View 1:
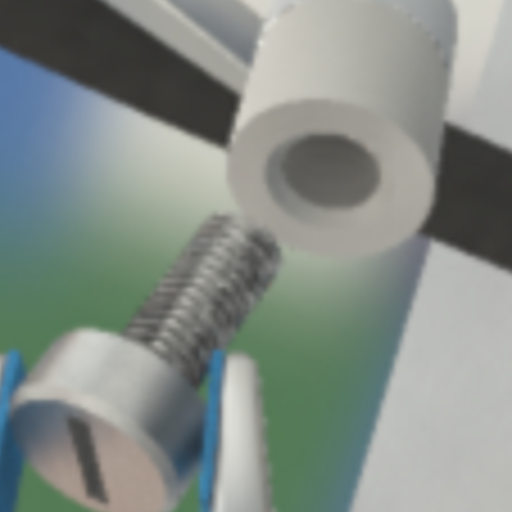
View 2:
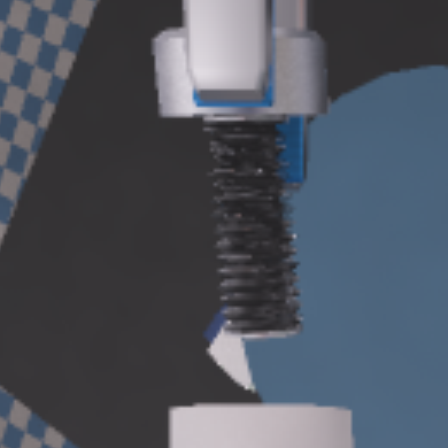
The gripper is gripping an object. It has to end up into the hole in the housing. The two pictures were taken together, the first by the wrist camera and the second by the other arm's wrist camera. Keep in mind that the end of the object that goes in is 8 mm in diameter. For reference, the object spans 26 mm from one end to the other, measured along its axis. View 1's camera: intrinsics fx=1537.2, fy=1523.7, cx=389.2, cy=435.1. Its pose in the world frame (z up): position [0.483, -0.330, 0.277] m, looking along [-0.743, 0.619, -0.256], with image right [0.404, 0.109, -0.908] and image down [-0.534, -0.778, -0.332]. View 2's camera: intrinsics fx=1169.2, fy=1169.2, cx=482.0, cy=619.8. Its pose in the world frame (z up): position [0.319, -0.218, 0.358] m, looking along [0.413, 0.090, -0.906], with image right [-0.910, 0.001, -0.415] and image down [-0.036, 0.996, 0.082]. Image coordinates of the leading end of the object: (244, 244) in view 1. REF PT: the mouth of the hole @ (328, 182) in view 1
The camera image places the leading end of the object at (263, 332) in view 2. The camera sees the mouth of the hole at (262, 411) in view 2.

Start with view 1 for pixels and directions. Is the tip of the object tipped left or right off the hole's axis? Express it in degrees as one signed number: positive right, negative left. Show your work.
Tip at (244, 244)
20 mm back along its center line: (129, 403)
If it were straight, that would be at (198, 418)
The difference has a component of 71.2 px left
At about 12.72 px/mm, that's 71.2 / 12.72 = 5.6 mm
Its back end leans asin(5.6 / 20) = 16° that way, so its tip points right
Answer: 16
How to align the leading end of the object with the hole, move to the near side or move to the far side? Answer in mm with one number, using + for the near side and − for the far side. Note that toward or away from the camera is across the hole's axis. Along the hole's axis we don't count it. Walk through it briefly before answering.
View 1: tip at (244, 244), hole at (328, 182)
View 2: tip at (263, 332), hole at (262, 411)
Let g be the gap along the axis, d the offset away from view 1's camera, and s the offset to the right in view 1
s ≈ -5.9 mm
In view 1 it looks 6.9 mm out along the axis: 0.68 g + 0.74 d + 0.02 s = 6.9
In view 2 it looks 7.6 mm out along the axis: 1.0 g + 0.03 d - 0.07 s = 7.6
Solving: g = 7.1 mm, d = 3.0 mm
Answer: 3.0
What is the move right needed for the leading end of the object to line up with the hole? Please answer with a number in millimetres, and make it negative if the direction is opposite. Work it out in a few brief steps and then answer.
Tip at (244, 244), hole at (328, 182)
Gap along the axis ≈ 7.1 mm
Pushed straight in, it lands at (258, 190)
Its miss has a component of 66.6 px left
Scale that way ≈ 11.23 px/mm
Offset = 66.6 / 11.23 = 5.9 mm
Answer: 5.9
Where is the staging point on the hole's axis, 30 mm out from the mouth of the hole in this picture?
(271, 442)
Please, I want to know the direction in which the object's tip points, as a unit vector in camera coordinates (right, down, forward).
[0.40, -0.71, 0.58]
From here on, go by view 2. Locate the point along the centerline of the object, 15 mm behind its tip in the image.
(250, 169)
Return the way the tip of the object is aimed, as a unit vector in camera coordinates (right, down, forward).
[0.01, 0.92, 0.38]
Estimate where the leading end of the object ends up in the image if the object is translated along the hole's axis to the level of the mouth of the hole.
(265, 406)
